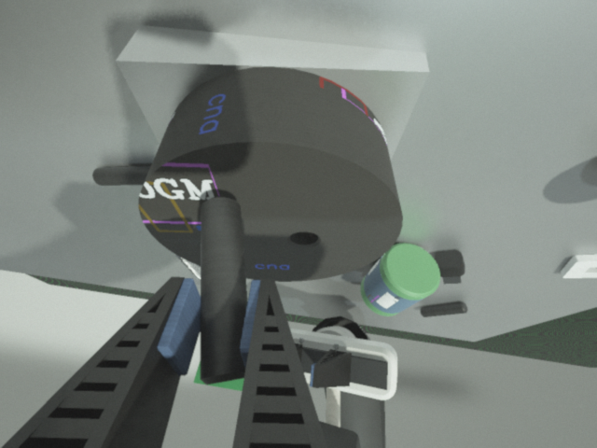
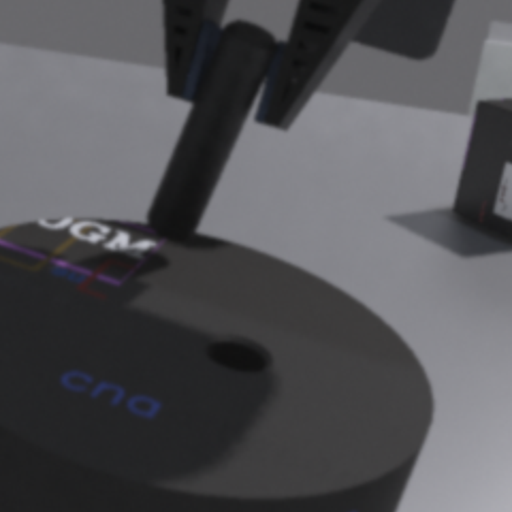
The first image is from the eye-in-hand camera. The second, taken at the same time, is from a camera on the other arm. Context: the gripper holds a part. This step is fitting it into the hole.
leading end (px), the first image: [221, 204]
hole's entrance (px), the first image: [304, 240]
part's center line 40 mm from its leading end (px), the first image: [226, 344]
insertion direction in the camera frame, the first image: [0.02, -0.85, 0.52]
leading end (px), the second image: [168, 229]
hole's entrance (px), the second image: [237, 352]
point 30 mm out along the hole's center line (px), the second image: [277, 209]
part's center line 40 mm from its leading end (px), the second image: [239, 65]
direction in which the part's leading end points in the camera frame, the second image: [-0.34, 0.76, 0.56]
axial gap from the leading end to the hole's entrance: 6.1 mm
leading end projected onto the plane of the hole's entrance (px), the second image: [163, 254]
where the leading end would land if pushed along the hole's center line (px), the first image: [224, 189]
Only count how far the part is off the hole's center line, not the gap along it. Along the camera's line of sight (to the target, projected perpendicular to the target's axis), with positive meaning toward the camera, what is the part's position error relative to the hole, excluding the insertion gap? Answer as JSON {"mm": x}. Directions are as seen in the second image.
{"mm": -36.6}
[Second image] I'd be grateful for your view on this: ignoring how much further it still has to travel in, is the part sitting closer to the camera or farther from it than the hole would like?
farther
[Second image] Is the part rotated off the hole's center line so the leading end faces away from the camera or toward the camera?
away
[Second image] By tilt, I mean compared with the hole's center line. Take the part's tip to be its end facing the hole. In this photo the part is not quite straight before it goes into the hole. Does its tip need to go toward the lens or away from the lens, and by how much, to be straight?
Toward the lens, 5°
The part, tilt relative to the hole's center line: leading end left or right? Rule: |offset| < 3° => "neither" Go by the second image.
left
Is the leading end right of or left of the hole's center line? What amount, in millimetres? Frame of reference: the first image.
left, 30.2 mm
